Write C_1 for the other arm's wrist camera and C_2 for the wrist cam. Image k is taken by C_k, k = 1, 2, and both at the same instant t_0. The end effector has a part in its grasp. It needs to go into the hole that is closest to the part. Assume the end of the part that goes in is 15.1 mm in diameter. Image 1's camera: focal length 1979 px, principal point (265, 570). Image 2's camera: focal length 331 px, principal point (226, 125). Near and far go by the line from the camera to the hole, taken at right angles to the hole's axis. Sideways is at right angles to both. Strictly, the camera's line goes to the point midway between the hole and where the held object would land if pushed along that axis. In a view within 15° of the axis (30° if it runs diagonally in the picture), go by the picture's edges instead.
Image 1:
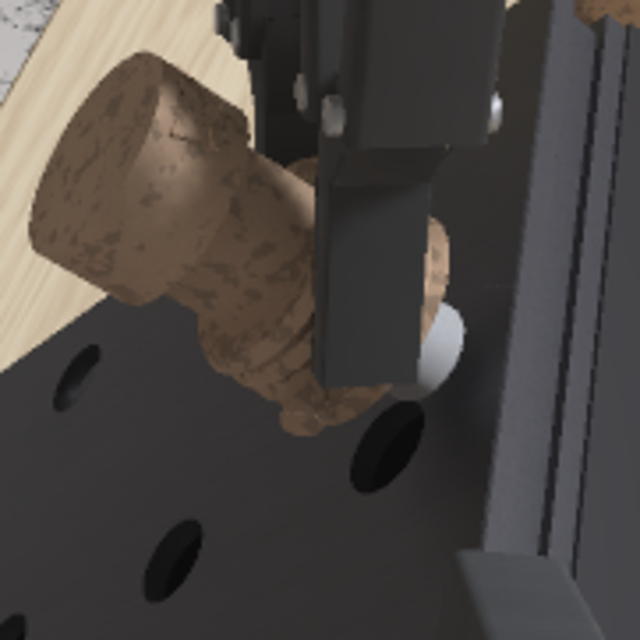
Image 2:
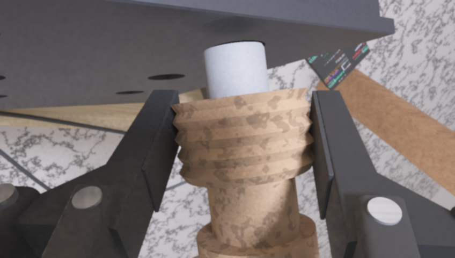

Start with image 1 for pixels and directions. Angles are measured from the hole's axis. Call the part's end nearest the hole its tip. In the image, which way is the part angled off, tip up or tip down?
Tip up
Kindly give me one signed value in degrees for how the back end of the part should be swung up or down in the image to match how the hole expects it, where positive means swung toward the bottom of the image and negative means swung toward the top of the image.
-3°
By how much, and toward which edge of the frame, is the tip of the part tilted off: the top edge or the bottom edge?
3° toward the top edge
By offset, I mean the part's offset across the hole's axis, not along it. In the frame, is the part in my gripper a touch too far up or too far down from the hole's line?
up
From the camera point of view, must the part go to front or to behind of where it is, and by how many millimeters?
To behind, 1.3 mm
